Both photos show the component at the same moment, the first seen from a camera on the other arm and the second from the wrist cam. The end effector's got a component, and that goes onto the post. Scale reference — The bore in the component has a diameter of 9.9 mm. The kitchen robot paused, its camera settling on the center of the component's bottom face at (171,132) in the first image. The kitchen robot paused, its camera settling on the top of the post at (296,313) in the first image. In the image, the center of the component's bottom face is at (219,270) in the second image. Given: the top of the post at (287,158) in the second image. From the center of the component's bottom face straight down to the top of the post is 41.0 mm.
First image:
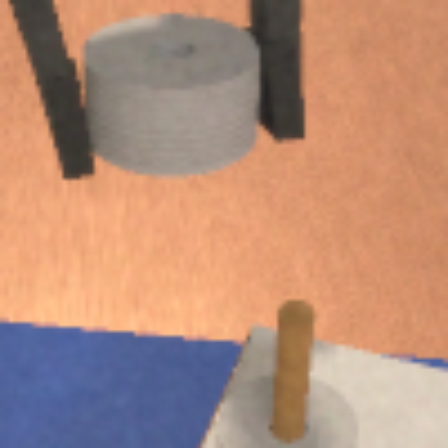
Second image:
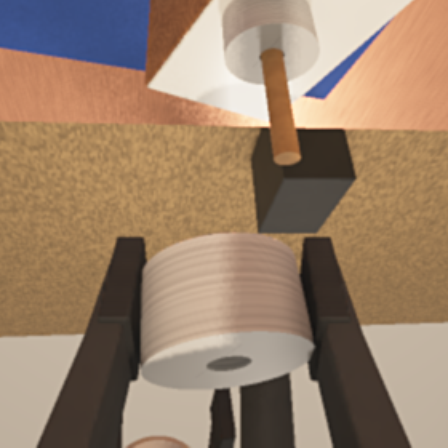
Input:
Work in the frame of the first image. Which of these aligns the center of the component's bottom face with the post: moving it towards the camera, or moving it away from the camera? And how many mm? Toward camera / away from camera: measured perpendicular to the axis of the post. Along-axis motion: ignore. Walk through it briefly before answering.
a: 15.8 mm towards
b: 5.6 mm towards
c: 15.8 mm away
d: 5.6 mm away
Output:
The first image: leading end at (171,132), post at (296,313)
The second image: leading end at (219,270), post at (287,158)
Let g be the gap along the axis, d the offset away from the first image's camera, and s the offset to the right in the first image
s ≈ -28.7 mm
In the first image it looks 37.7 mm out along the axis: 0.68 g + 0.73 d + 0.06 s = 37.7
In the second image it looks 24.5 mm out along the axis: 0.89 g - 0.43 d + 0.18 s = 24.5
Solving: g = 41.0 mm, d = 15.8 mm
So: a
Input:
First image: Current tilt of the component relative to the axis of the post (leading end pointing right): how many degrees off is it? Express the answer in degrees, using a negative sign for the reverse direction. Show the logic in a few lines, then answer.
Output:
Leading end at (171,132)
20 mm back along its center line: (171,50)
If it were straight, that would be at (168,57)
The difference has a component of 2.5 px right
At about 4.77 px/mm, that's 2.5 / 4.77 = 0.5 mm
Its tail end leans asin(0.5 / 20) = 1° that way, so its leading end points left
So: -1
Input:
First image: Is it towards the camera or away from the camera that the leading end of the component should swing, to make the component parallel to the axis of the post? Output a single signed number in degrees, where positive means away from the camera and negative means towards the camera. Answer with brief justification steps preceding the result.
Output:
Leading end at (171,132)
20 mm back along its center line: (171,50)
If it were straight, that would be at (168,57)
The difference has a component of 7.3 px away from the camera
At about 2.6 px/mm, that's 7.3 / 2.6 = 2.8 mm
Its tail end leans asin(2.8 / 20) = 8° that way, so its leading end points towards the camera
So: 8
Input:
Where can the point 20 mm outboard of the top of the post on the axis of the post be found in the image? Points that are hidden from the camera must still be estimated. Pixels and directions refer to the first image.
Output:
(300,252)
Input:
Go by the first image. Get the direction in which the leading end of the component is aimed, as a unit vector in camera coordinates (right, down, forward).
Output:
[0.00, 0.78, 0.63]
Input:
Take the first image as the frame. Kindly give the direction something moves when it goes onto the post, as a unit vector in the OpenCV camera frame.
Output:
[0.03, 0.68, 0.73]
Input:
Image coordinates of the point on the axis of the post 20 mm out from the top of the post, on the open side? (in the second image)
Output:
(295,216)
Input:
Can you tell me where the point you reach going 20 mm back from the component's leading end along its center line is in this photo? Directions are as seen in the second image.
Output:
(228,361)
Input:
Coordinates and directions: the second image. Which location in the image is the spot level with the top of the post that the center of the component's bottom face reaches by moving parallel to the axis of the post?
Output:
(213,127)
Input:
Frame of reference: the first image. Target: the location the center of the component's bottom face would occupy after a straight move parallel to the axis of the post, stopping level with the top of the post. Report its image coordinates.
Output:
(177,265)
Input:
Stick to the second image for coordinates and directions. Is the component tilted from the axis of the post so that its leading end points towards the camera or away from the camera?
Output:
away
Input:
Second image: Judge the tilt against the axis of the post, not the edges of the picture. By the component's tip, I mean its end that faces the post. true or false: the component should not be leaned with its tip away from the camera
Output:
true
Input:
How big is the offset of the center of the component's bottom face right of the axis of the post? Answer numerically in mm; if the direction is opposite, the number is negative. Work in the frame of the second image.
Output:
-22.3
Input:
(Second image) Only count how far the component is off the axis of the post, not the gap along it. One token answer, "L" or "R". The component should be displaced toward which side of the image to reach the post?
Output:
R
